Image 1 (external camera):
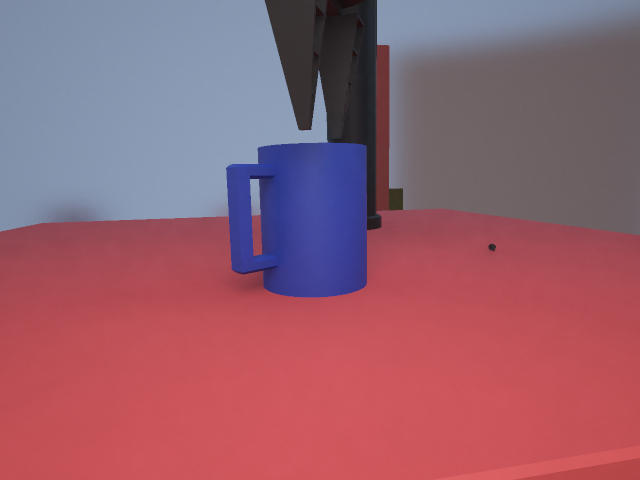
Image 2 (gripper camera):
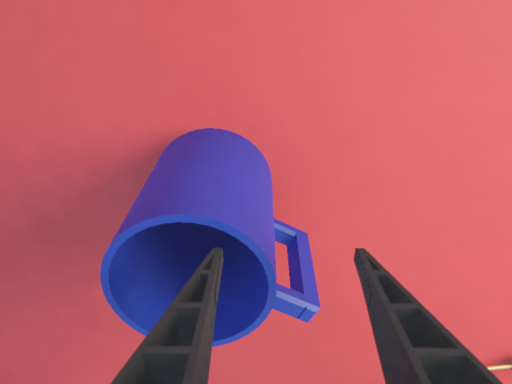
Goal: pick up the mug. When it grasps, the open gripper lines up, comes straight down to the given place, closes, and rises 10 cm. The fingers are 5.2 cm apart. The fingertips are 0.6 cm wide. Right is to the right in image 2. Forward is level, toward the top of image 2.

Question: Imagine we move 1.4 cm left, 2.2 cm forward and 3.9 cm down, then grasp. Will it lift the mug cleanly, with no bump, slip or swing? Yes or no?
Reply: No
